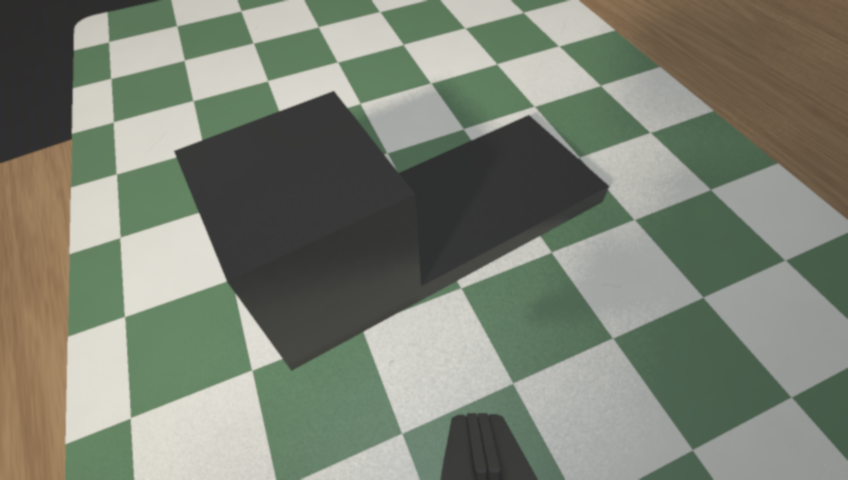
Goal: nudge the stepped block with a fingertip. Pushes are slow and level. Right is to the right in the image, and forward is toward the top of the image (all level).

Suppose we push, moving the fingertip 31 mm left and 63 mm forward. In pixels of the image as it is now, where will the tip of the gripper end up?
[370, 223]

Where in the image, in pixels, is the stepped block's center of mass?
[357, 224]

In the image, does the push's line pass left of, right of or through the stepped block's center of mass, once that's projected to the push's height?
Through it

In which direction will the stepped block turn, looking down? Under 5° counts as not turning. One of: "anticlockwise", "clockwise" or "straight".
straight
